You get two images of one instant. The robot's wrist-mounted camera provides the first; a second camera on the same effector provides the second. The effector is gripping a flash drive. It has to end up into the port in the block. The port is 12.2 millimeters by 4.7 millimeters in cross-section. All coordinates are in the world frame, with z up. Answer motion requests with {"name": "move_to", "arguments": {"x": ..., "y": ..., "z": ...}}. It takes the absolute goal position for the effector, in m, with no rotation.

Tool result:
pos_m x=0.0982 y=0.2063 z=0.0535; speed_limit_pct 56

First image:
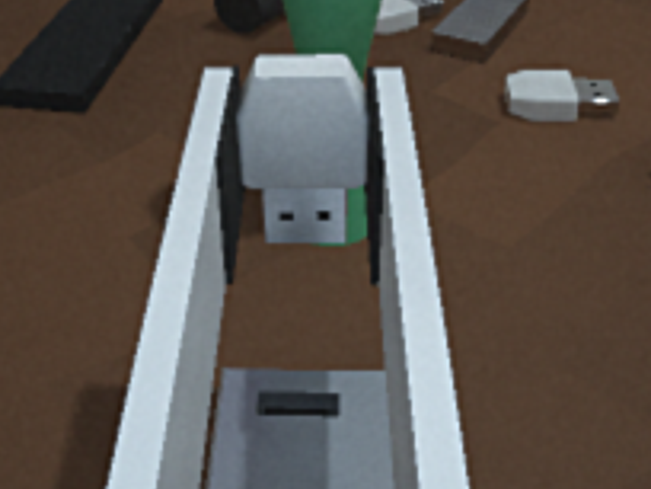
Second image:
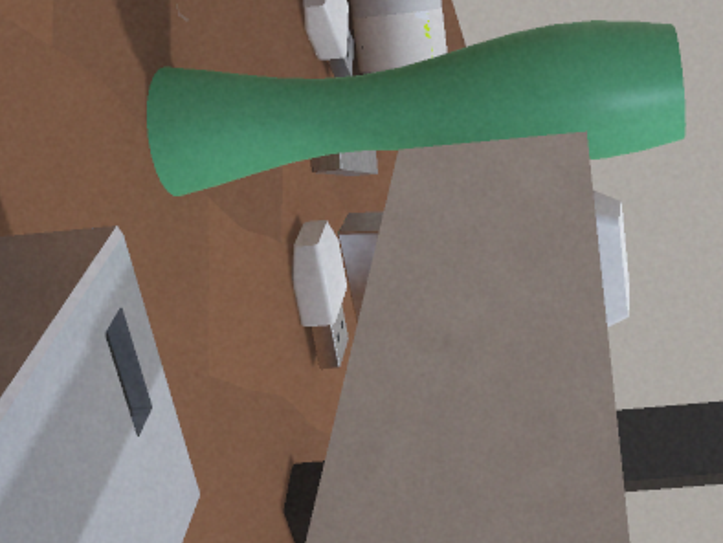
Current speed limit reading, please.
56%
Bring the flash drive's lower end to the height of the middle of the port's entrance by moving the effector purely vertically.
{"name": "move_to", "arguments": {"x": 0.0982, "y": 0.2063, "z": 0.0345}}
